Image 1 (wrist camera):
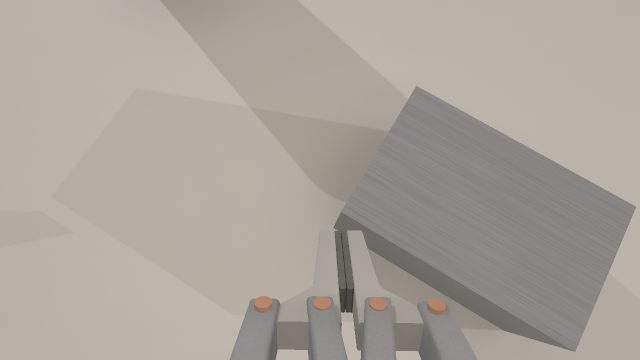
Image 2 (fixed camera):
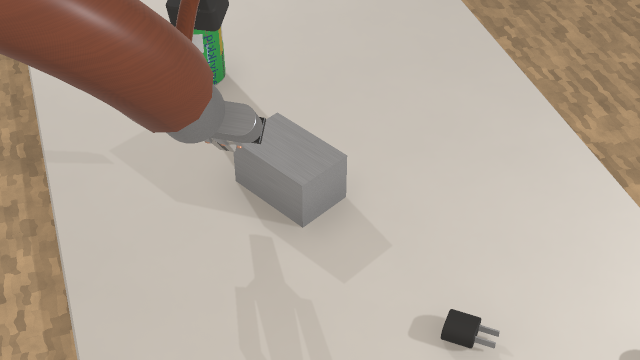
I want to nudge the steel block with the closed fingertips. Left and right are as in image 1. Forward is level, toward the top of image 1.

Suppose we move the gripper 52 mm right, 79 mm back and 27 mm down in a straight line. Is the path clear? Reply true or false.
true
